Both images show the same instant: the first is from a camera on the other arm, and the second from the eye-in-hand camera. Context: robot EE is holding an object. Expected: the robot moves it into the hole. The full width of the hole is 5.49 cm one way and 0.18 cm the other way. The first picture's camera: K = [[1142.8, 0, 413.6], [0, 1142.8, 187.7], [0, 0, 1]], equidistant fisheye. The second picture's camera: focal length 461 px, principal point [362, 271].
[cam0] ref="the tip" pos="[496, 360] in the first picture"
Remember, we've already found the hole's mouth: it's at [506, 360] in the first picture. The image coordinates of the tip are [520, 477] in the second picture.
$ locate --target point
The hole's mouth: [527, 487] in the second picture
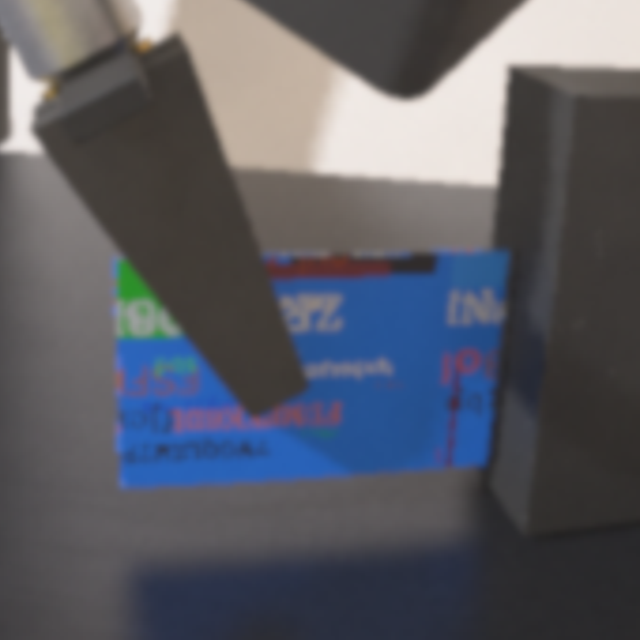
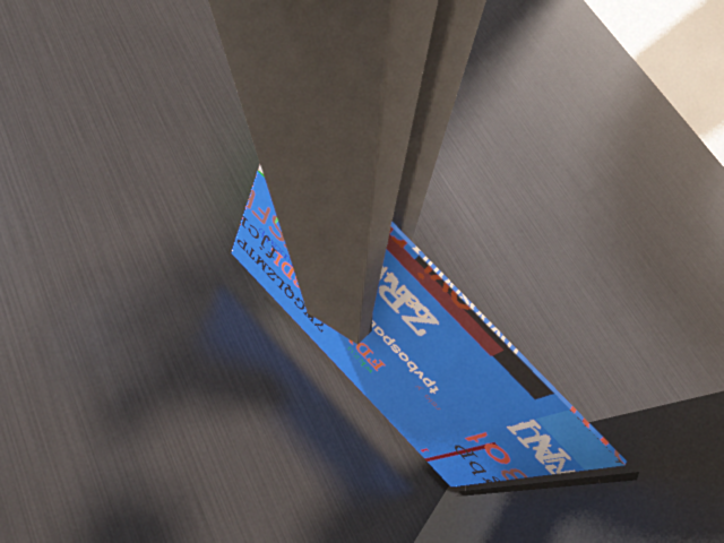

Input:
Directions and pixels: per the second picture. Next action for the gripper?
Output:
It's lined up and straight, so push it straight in.
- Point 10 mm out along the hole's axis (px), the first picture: [466, 363]
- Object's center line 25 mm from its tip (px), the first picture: [392, 366]
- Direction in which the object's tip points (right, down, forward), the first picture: [0.96, -0.01, 0.29]
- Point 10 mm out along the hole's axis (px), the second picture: [494, 452]
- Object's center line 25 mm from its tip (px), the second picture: [438, 391]
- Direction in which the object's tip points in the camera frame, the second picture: [0.69, 0.72, -0.07]
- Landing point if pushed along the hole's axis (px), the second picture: [528, 485]
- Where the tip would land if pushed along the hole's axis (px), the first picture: [506, 360]

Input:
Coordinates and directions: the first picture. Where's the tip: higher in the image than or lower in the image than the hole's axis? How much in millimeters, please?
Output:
0 mm
